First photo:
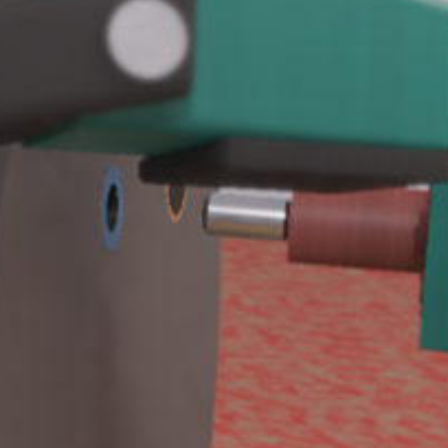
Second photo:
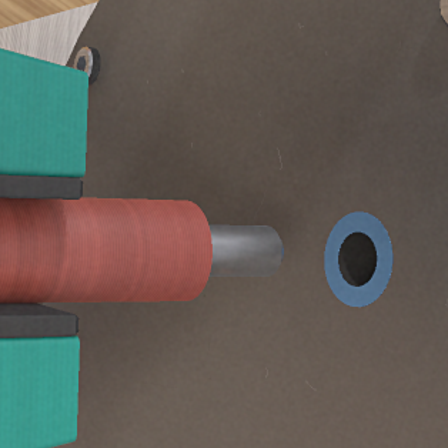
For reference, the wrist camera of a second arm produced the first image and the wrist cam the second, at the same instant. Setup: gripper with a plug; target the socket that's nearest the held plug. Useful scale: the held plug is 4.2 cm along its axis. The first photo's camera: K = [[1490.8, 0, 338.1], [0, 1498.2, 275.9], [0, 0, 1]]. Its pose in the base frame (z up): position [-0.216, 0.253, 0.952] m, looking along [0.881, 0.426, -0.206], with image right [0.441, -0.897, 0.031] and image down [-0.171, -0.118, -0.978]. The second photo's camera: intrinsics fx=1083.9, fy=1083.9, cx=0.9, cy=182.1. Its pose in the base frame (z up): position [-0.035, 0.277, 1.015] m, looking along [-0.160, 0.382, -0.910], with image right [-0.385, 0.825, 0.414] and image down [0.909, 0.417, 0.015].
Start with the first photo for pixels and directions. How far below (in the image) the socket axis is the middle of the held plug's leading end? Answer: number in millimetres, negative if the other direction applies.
0.1

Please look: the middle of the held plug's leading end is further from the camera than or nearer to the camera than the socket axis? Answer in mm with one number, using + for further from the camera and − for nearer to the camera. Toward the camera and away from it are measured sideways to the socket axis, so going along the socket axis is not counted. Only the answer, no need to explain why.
-0.2

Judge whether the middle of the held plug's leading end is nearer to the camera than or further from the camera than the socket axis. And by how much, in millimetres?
nearer, 0.2 mm

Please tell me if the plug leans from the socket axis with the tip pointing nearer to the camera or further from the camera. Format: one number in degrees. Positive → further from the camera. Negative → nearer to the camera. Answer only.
-3

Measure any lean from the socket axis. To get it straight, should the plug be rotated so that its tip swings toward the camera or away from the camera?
Away from the camera

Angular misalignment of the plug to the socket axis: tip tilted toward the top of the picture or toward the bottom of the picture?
up

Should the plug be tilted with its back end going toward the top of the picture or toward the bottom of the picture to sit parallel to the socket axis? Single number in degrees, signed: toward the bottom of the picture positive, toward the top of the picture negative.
-2
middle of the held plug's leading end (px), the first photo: (204, 213)
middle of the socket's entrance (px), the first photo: (112, 208)
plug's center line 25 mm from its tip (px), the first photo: (404, 230)
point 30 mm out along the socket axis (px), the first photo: (349, 219)
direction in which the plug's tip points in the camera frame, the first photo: [-1.00, -0.08, 0.04]
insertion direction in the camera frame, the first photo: [-0.99, -0.05, 0.10]
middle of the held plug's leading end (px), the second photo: (272, 251)
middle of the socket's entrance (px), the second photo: (357, 259)
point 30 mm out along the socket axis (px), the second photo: (128, 243)
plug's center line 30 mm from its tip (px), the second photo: (16, 249)
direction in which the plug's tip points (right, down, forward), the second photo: [0.93, 0.03, 0.37]
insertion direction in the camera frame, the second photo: [0.91, 0.08, 0.41]
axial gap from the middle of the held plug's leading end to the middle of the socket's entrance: 11.8 mm
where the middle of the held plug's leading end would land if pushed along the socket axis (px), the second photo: (357, 257)
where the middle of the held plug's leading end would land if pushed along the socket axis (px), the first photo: (111, 209)

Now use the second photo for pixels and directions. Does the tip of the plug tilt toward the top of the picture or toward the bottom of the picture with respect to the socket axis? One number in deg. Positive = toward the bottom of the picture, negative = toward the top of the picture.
-3
